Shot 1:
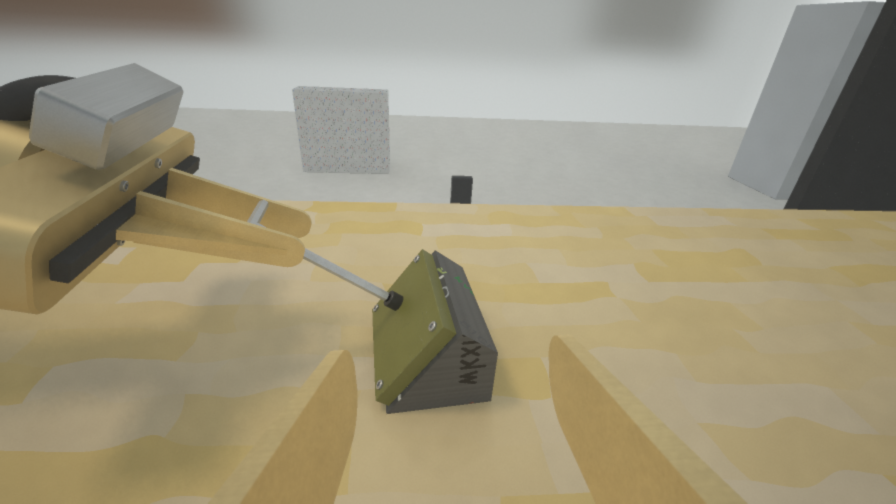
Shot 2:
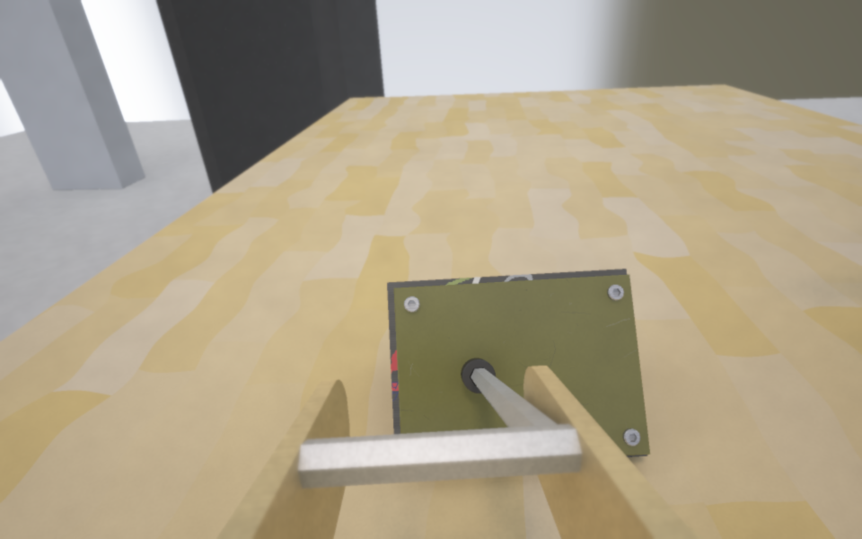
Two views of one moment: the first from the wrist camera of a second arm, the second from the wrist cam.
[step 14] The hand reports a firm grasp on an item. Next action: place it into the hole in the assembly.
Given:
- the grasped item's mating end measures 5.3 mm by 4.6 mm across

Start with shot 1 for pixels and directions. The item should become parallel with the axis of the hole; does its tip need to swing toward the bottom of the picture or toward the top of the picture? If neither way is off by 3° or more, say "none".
none
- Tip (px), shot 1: (386, 296)
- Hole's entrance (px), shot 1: (388, 297)
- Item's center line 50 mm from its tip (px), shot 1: (307, 255)
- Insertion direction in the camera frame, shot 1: [0.76, 0.48, 0.44]
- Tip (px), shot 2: (479, 376)
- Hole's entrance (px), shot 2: (479, 376)
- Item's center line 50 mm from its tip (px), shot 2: (508, 405)
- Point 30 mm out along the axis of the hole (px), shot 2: (493, 390)
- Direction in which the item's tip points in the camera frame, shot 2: [0.01, 0.13, 0.99]
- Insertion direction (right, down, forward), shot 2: [0.00, 0.13, 0.99]
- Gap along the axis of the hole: 0.11 cm
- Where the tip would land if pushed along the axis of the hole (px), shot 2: (479, 376)
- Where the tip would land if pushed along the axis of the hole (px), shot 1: (388, 297)
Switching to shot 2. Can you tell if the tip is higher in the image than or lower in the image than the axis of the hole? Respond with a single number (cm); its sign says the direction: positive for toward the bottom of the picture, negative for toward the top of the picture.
-0.01
